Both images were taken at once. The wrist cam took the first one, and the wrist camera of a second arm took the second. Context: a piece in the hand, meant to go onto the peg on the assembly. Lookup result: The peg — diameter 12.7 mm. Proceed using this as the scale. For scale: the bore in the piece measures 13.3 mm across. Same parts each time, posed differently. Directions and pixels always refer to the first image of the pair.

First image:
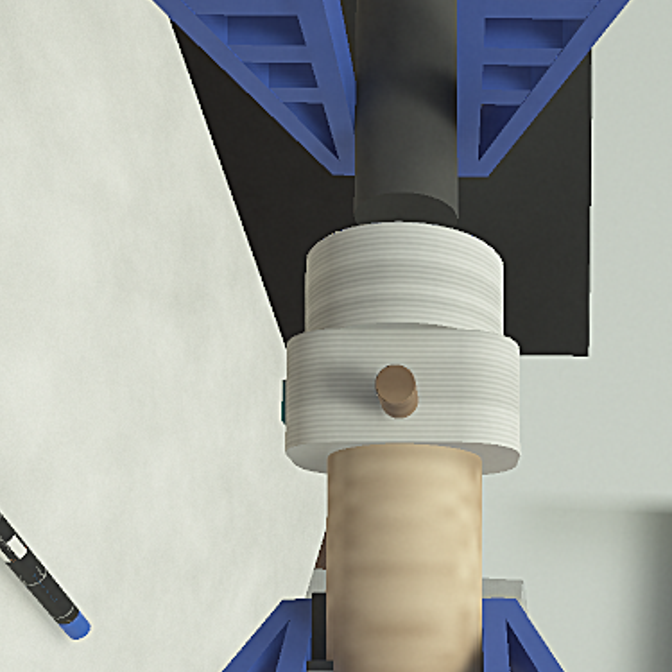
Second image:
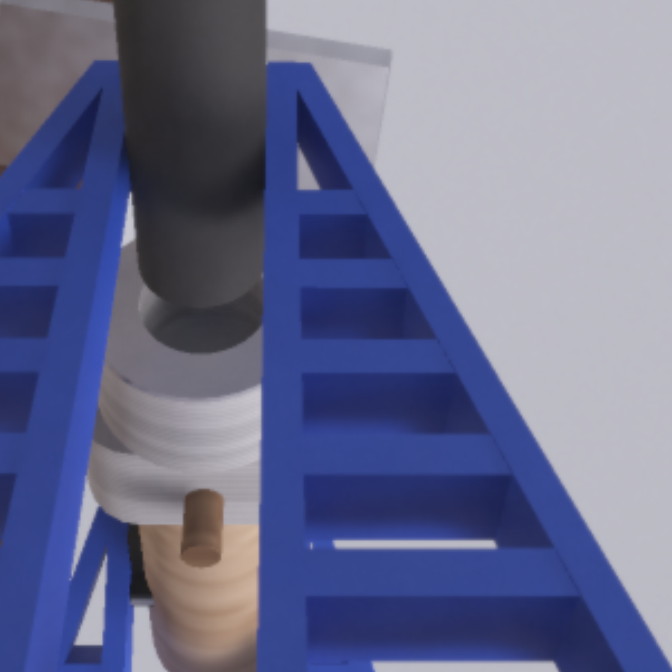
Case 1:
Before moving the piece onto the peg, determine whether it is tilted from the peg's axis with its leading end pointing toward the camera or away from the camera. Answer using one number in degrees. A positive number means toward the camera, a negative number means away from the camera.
0.0
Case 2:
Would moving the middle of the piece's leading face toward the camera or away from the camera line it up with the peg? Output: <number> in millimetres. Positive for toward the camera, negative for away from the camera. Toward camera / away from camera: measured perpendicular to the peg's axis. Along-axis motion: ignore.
0
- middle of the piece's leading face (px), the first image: [405, 267]
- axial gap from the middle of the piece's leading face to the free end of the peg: 6 mm

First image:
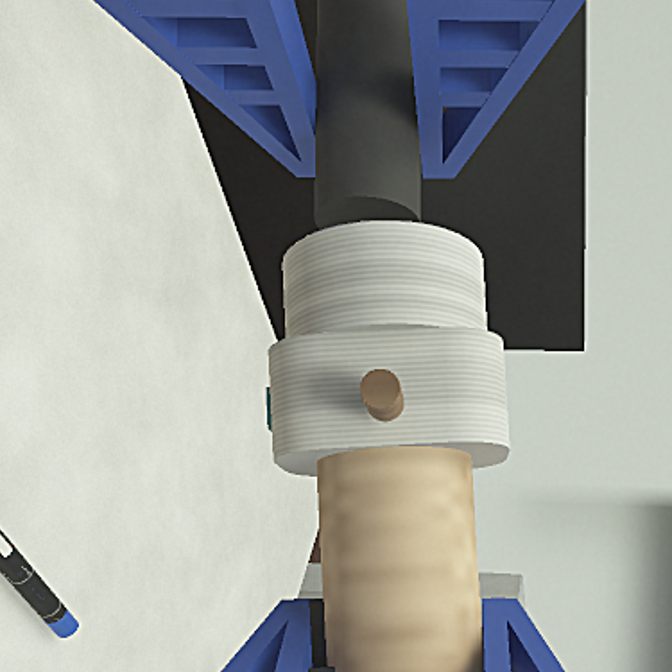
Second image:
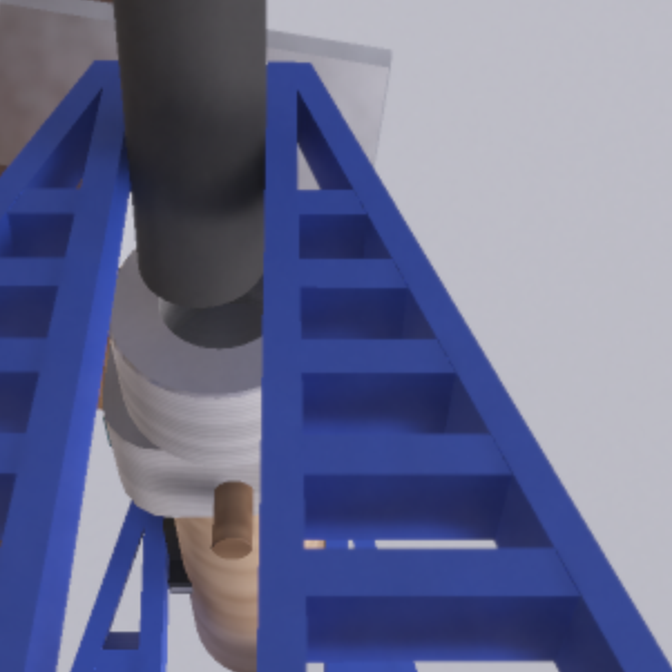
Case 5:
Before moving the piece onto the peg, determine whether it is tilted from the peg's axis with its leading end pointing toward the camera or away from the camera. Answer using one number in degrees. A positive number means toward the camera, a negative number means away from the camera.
1.2
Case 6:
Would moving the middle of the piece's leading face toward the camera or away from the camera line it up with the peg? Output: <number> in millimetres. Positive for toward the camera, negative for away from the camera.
0
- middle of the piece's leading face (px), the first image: [383, 264]
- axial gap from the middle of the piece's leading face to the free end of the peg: 5 mm

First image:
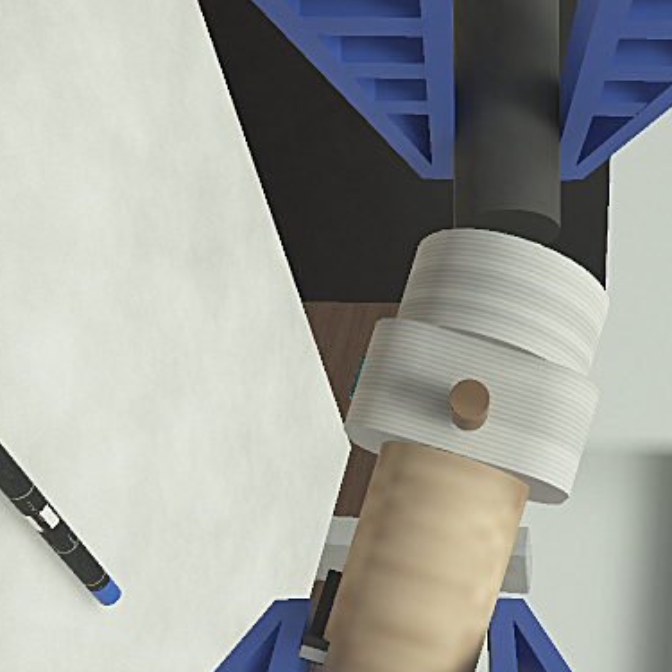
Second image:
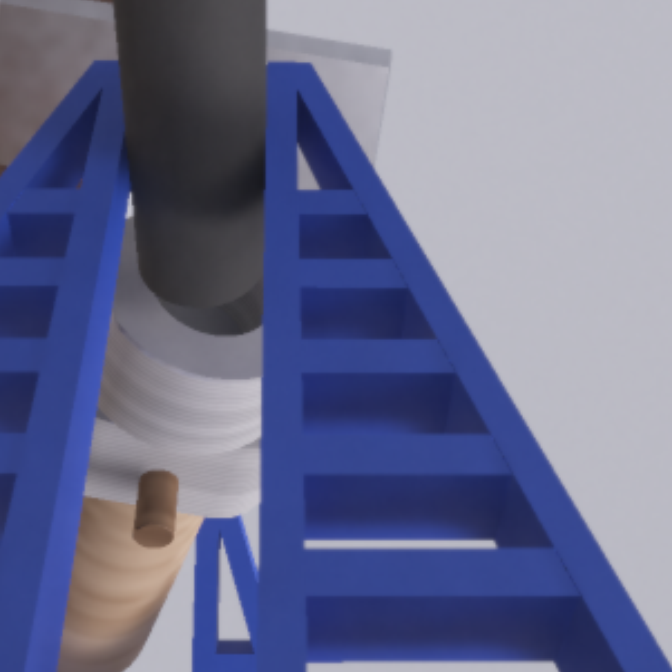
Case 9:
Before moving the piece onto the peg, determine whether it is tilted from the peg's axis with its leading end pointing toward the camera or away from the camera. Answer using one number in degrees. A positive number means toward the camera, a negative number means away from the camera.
-2.9
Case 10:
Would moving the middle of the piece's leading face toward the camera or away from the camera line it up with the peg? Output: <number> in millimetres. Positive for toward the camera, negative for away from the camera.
1
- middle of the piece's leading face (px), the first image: [513, 279]
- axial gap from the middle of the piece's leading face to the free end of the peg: 5 mm

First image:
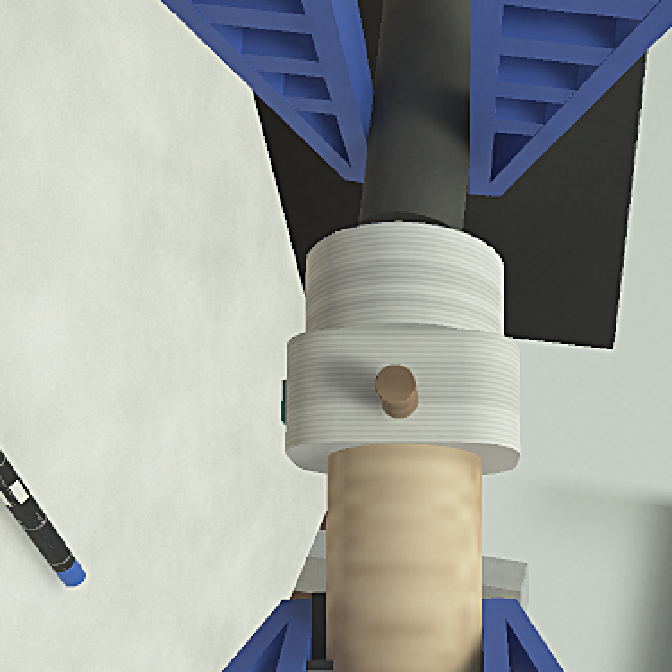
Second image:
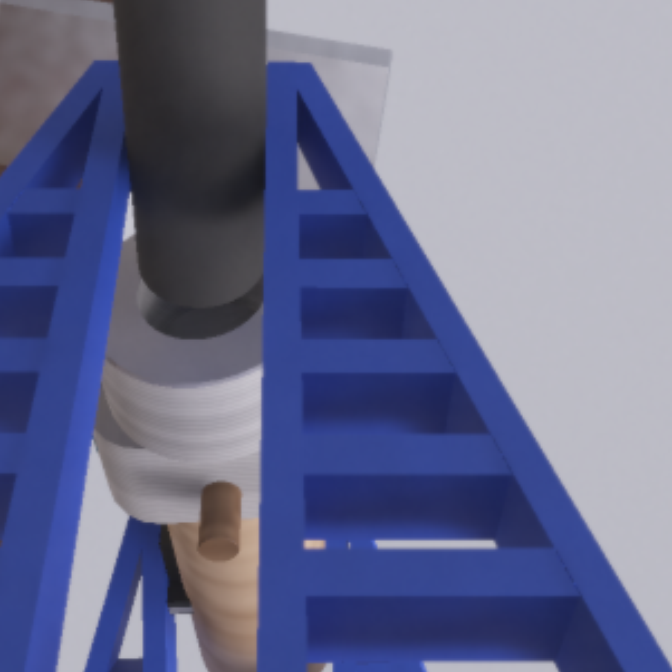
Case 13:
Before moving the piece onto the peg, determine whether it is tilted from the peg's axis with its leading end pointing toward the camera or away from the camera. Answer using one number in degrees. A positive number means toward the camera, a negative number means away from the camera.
-2.4
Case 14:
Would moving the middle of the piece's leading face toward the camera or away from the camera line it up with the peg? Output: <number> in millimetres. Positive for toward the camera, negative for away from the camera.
0
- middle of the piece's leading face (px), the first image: [405, 267]
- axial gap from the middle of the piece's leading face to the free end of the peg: 4 mm
